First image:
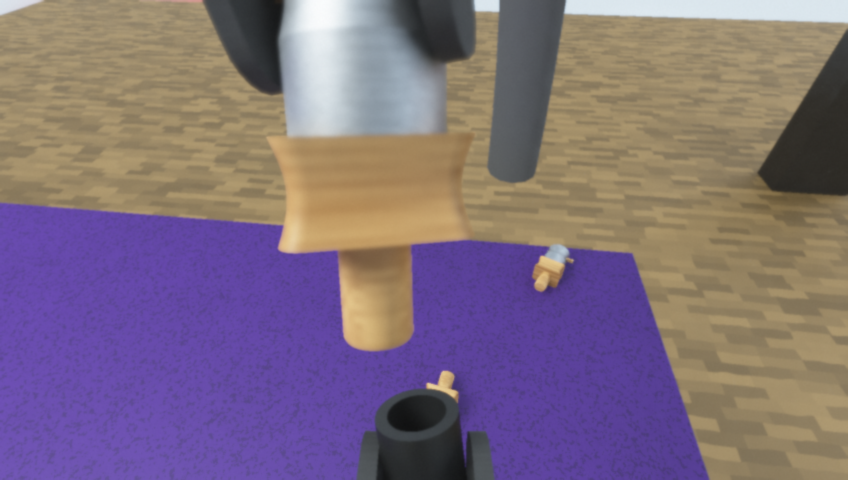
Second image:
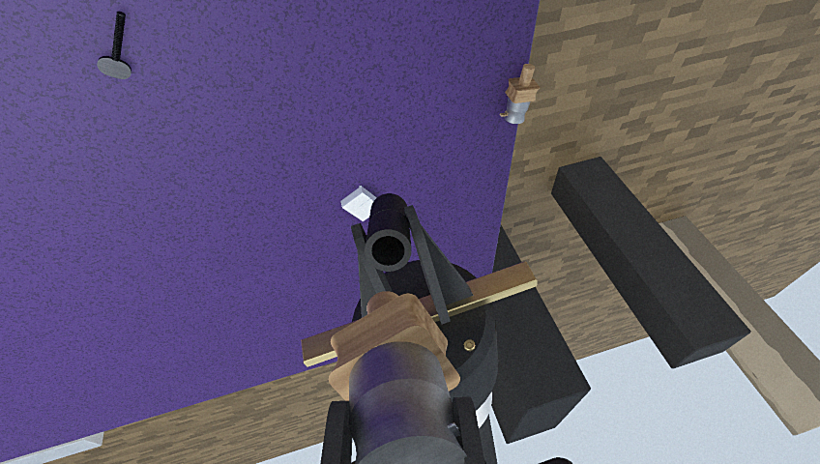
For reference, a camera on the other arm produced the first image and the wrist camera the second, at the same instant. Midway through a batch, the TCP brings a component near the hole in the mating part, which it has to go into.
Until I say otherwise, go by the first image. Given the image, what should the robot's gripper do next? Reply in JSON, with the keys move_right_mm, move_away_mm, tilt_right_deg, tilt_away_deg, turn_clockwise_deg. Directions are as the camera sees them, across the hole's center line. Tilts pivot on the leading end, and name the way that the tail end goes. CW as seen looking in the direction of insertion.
{"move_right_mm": 4.3, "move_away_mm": 7.3, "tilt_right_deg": -6, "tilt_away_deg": 2, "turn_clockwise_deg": 0}
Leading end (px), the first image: (379, 334)
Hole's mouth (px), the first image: (416, 412)
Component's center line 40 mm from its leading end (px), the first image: (365, 58)
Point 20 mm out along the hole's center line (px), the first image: (402, 310)
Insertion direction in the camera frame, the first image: [0.12, 0.97, 0.22]
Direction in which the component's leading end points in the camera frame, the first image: [0.02, 0.97, 0.24]
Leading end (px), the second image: (385, 306)
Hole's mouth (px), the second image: (388, 251)
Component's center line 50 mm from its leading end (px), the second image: (407, 456)
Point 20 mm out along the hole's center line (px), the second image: (387, 282)
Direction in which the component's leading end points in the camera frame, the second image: [-0.14, -0.40, 0.91]
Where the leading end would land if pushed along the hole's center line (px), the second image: (386, 273)
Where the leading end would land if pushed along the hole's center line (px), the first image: (396, 443)

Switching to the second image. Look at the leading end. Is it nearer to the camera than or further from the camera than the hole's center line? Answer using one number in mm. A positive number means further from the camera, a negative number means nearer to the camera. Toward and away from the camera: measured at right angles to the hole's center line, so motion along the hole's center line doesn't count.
8.5

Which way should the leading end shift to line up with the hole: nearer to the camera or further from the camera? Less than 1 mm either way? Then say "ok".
Nearer
